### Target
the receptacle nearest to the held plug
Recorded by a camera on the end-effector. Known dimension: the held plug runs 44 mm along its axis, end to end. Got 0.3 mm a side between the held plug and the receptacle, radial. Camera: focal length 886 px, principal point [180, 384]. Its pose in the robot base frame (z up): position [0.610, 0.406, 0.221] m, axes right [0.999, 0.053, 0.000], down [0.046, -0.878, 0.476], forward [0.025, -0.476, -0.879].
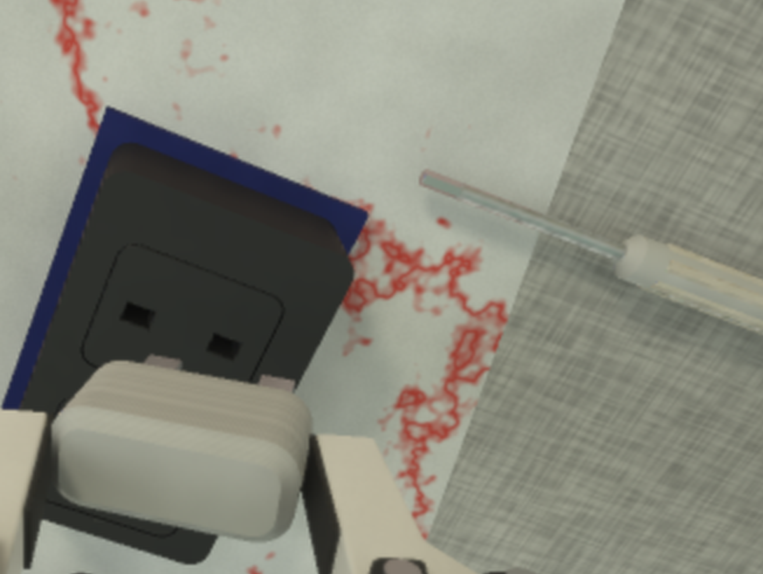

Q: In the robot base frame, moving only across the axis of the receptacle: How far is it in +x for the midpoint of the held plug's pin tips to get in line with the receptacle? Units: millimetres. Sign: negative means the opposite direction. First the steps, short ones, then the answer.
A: Move right ≈ -8.0 mm, along [0.99, 0.10, 0.00]
Move away from the camera ≈ 8.9 mm, along [0.10, -0.99, 0.00]
x: -8.0 × 0.99 + 8.9 × 0.1 = -7.0 mm
=> -7.0
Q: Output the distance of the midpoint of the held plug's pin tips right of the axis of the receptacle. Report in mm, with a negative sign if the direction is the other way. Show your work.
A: Tip at [220, 376], receptacle at [181, 331]
Gap along the axis ≈ 39.9 mm
Pushed straight in, it lands at [213, 295]
Its miss has a component of 34.0 px right
Scale that way ≈ 4.27 px/mm
Offset = 34.0 / 4.27 = 8.0 mm
=> 8.0
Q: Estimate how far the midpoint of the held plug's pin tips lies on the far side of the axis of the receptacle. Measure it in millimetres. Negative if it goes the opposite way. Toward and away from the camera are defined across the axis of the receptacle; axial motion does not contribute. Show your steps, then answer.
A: Tip at [220, 376], receptacle at [181, 331]
Gap along the axis ≈ 39.9 mm
Pushed straight in, it lands at [213, 295]
Its miss has a component of 34.8 px toward the camera
Scale that way ≈ 3.92 px/mm
Offset = 34.8 / 3.92 = 8.9 mm
=> -8.9
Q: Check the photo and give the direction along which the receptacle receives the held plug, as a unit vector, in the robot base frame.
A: [0.00, 0.00, -1.00]
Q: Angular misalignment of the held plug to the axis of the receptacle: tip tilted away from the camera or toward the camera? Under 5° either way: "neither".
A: Away
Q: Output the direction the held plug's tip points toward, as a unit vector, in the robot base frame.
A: [0.23, -0.09, -0.97]
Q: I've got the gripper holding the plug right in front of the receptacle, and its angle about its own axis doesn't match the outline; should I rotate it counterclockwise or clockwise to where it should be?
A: Rotate it 17° clockwise.
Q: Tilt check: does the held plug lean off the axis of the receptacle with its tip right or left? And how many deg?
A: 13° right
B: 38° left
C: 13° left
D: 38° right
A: A
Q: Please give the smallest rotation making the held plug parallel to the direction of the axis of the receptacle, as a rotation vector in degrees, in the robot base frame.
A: [5, 13, 0]
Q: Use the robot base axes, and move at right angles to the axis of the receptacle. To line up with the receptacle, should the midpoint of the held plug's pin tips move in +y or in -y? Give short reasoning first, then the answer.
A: Move right ≈ -8.0 mm, along [0.99, 0.10, 0.00]
Move away from the camera ≈ 8.9 mm, along [0.10, -0.99, 0.00]
y: -8.0 × 0.1 + 8.9 × -0.99 = -9.6 mm
=> -y
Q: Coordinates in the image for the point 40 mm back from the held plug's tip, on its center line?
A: [171, 471]
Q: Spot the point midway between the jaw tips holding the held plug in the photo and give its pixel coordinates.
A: [180, 451]
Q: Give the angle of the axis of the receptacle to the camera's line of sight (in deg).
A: 25°
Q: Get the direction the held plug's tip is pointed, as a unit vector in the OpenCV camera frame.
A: [0.23, -0.37, 0.90]
